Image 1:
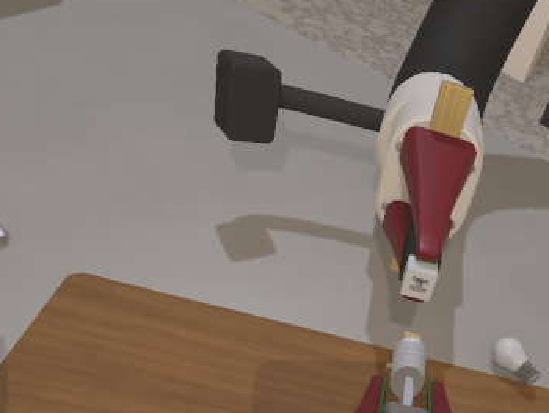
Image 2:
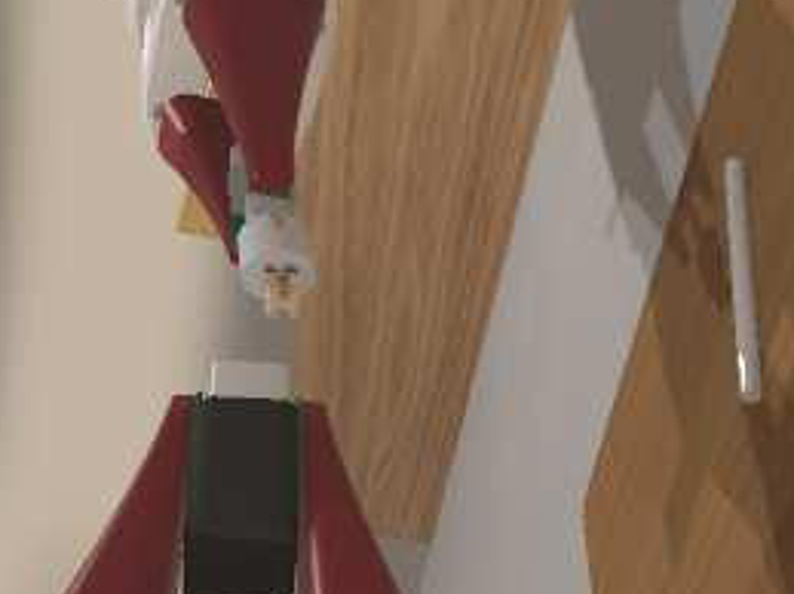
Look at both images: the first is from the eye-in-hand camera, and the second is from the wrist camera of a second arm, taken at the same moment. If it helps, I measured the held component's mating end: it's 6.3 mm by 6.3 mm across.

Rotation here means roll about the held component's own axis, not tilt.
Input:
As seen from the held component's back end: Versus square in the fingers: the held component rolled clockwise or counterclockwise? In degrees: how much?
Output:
Clockwise, 11°
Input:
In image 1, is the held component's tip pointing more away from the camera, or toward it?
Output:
Away
